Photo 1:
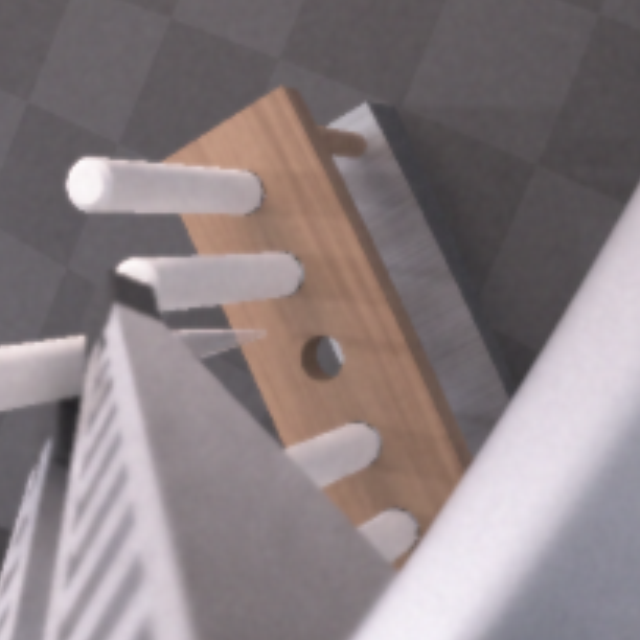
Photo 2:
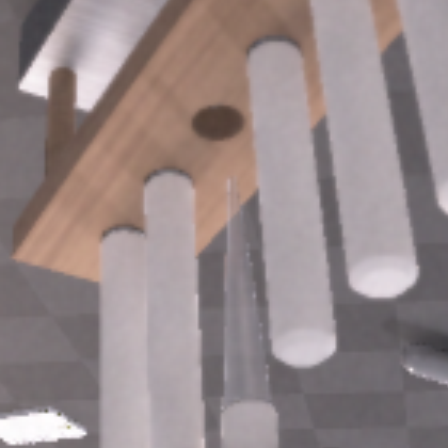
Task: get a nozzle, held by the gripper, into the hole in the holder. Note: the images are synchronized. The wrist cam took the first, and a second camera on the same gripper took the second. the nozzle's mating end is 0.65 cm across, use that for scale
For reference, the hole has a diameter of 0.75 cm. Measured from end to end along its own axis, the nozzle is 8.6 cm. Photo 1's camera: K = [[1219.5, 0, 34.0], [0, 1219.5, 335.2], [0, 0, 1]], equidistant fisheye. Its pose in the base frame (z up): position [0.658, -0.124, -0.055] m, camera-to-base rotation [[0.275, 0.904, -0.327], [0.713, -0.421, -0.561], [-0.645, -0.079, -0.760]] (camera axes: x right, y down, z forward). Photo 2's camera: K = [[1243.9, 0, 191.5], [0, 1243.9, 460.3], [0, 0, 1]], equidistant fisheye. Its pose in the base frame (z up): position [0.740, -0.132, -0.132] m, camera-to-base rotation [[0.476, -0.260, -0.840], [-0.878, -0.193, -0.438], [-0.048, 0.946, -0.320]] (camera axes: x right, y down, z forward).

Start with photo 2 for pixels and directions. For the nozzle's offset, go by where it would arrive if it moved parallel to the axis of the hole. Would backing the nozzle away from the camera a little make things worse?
Yes
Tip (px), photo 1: [263, 332]
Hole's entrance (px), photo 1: [321, 358]
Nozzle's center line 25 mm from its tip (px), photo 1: [189, 346]
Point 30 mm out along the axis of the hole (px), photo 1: [239, 378]
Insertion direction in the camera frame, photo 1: [0.59, -0.08, 0.81]
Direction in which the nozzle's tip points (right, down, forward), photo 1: [0.59, -0.08, 0.81]
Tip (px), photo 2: [232, 178]
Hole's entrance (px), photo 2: [218, 122]
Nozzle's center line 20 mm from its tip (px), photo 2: [240, 289]
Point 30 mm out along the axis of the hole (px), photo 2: [229, 295]
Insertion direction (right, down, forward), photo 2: [-0.03, -0.89, 0.46]
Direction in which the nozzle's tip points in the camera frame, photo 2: [-0.03, -0.89, 0.46]
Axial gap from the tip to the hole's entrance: 0.2 cm
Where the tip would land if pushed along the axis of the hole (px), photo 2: [231, 169]
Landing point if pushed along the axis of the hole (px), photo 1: [268, 332]

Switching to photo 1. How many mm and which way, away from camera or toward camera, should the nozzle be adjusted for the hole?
8 mm toward the camera.
